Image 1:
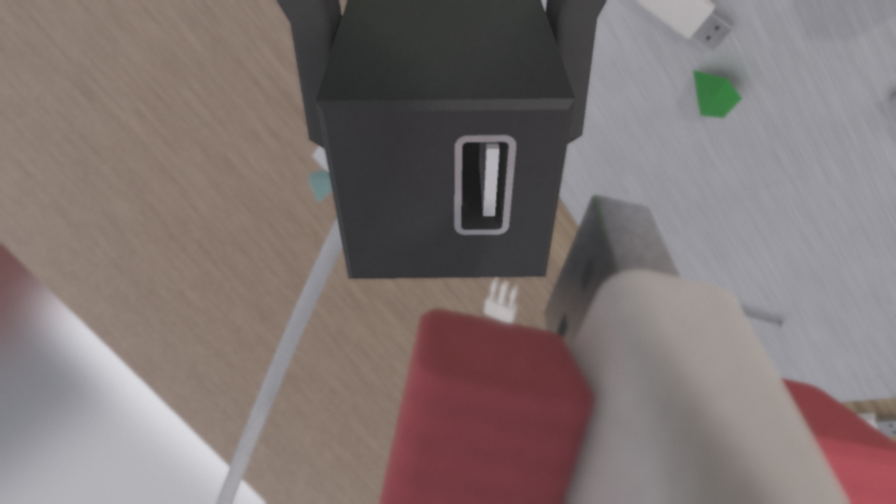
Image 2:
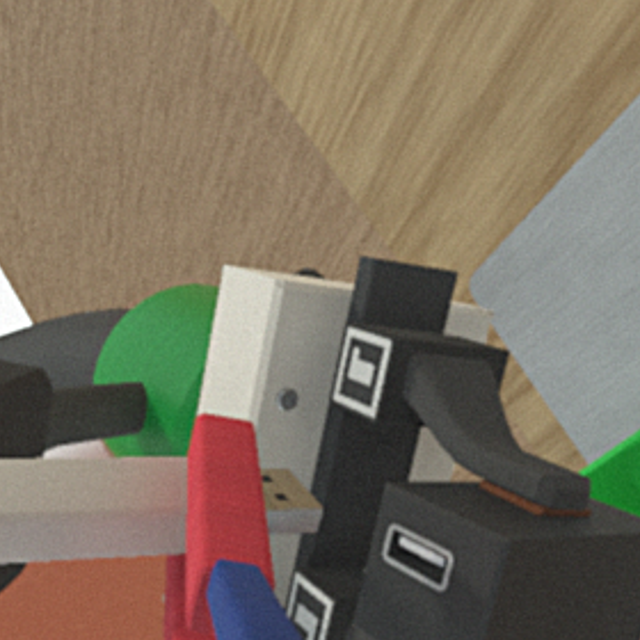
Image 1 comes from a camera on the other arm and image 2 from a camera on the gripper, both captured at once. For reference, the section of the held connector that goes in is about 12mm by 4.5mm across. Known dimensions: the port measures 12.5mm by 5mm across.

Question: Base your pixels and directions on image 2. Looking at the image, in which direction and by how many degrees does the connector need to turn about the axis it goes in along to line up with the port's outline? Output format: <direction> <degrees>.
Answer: counterclockwise 12
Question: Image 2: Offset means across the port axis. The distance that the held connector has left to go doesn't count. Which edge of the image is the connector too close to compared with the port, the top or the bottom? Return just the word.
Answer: top
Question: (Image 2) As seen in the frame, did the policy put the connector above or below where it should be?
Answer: Above
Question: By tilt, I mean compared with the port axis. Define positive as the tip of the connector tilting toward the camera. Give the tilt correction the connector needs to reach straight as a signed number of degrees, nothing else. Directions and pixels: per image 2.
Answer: -10
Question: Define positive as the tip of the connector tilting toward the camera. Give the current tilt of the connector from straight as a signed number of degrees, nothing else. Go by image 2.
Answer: 10
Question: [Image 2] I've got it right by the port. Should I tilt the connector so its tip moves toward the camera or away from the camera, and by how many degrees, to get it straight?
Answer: Tip away from the camera, 10°
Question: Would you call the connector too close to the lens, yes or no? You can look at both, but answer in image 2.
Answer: No
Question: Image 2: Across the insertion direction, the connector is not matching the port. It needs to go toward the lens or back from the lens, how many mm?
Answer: Toward the lens, 4.1 mm.
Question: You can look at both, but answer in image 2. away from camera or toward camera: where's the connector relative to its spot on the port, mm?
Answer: away from camera, 4.1 mm
